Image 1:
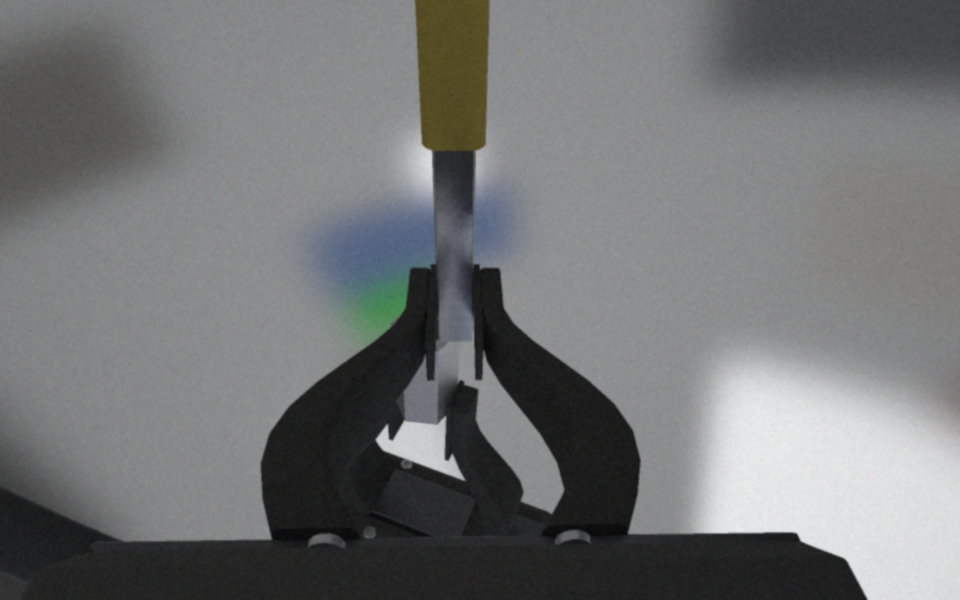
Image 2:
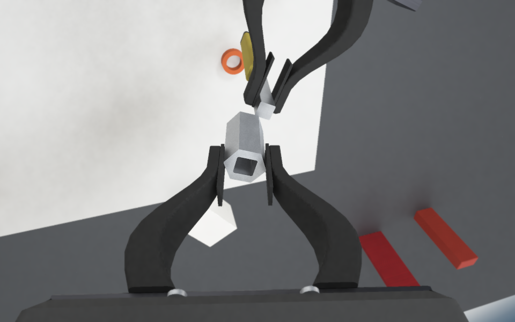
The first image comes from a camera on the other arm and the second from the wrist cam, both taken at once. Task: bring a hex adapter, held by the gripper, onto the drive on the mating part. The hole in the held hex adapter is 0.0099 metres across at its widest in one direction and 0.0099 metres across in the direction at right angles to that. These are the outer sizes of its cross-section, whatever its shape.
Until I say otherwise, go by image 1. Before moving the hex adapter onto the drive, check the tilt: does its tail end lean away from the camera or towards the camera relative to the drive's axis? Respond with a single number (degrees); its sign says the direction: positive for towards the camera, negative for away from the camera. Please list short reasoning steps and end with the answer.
Leading end at (425, 326)
30 mm back along its center line: (425, 389)
If it were straight, that would be at (429, 393)
The difference has a component of 3.5 px away from the camera
At about 2.27 px/mm, that's 3.5 / 2.27 = 1.5 mm
Its tail end leans asin(1.5 / 30) = 3° that way, so its leading end points towards the camera
Final answer: -3

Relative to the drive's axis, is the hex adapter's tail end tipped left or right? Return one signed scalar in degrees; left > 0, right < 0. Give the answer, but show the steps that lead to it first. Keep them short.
Leading end at (425, 326)
30 mm back along its center line: (425, 389)
If it were straight, that would be at (429, 393)
The difference has a component of 3.5 px left
At about 3.01 px/mm, that's 3.5 / 3.01 = 1.2 mm
Its tail end leans asin(1.2 / 30) = 2° that way, so its leading end points right
Final answer: 2

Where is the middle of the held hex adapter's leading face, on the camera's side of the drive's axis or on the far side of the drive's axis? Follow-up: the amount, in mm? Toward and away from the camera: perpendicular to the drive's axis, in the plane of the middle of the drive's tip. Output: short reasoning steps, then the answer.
Image 1: leading end at (425, 326), drive at (455, 329)
Image 2: leading end at (245, 127), drive at (265, 111)
Let g be the gap along the axis, d the offset away from image 1's camera, and s the offset to the right in image 1
s ≈ -8.7 mm
In image 1 it looks -1.1 mm out along the axis: 0.74 g - 0.67 d - 0.02 s = -1.1
In image 2 it looks 6.0 mm out along the axis: 0.47 g + 0.7 d + 0.54 s = 6.0
Solving: g = 7.5 mm, d = 10.2 mm
Final answer: Far side, 10.2 mm

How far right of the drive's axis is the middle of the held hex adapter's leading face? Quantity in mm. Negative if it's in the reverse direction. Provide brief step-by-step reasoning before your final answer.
Leading end at (425, 326), drive at (455, 329)
Gap along the axis ≈ 7.6 mm
Pushed straight on, it lands at (424, 307)
Its miss has a component of 30.5 px left
Scale that way ≈ 3.51 px/mm
Offset = 30.5 / 3.51 = 8.7 mm
Final answer: -8.7
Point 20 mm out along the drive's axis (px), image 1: (456, 378)
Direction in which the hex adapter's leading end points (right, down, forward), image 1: [0.06, -0.74, -0.67]
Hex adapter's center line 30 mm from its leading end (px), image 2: (245, 159)
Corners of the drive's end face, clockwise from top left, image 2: (260, 101), (276, 106), (269, 120), (254, 115)
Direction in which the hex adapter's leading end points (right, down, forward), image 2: [-0.03, -0.61, 0.79]
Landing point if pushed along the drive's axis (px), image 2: (244, 120)

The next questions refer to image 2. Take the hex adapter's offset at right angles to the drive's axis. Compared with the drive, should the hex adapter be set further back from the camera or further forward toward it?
Further forward

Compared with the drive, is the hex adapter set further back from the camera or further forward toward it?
Further back
